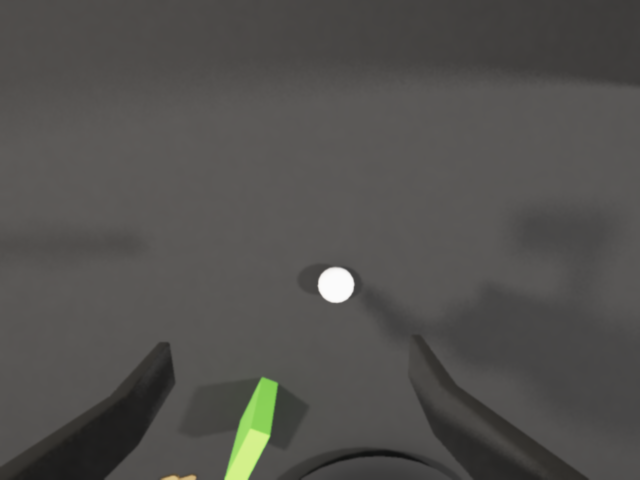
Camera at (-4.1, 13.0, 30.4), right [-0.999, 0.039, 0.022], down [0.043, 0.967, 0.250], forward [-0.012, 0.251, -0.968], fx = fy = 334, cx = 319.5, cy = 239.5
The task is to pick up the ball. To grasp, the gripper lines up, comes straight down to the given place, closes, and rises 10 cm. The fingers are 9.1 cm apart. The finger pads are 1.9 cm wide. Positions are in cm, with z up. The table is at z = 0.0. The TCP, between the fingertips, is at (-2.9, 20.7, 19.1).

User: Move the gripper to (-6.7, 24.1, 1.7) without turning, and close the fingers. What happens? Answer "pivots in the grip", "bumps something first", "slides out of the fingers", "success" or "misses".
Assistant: success

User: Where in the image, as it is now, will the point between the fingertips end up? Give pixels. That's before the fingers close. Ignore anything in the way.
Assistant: (346, 278)
